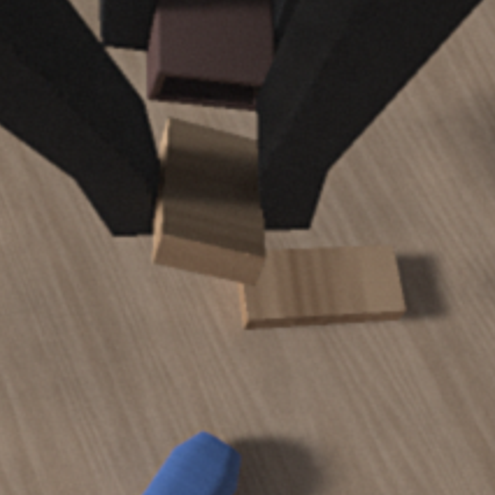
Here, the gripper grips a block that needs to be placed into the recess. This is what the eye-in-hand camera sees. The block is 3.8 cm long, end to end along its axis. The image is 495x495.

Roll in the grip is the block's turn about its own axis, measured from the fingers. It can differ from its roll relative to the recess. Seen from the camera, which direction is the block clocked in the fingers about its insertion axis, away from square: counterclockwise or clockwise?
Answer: clockwise
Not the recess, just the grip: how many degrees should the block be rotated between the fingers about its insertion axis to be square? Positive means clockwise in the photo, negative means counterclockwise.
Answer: -19°
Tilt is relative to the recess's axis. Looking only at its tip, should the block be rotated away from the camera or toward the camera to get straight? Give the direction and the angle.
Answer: Toward the camera, 34°
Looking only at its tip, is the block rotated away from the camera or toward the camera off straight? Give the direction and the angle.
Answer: Away from the camera, 34°
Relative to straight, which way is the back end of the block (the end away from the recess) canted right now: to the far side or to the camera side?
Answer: Camera side
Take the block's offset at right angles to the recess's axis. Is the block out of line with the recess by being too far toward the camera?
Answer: Yes
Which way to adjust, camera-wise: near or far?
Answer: Far.
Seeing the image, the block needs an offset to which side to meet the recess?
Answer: The right
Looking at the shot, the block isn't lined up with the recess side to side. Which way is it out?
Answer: Left
